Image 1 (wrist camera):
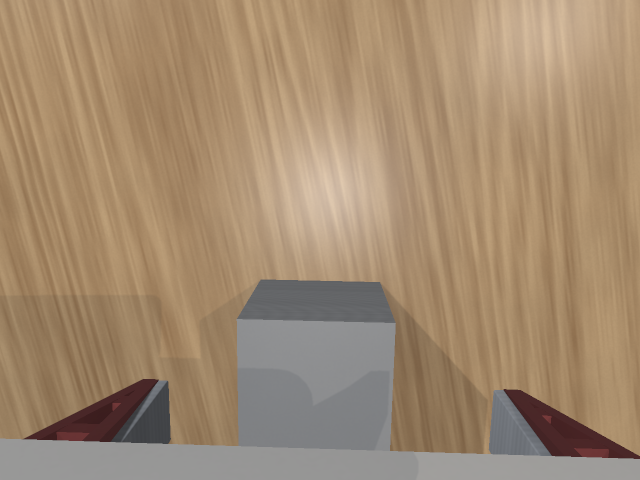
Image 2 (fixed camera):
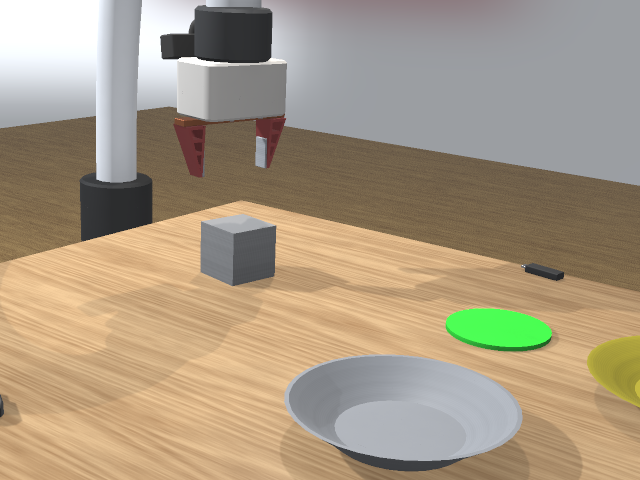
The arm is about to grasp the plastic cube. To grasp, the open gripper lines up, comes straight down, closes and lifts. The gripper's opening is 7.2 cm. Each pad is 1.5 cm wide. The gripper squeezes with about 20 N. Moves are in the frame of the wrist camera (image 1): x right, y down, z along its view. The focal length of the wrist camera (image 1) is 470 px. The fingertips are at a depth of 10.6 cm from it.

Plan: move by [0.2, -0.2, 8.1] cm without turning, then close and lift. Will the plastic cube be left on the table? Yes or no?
No
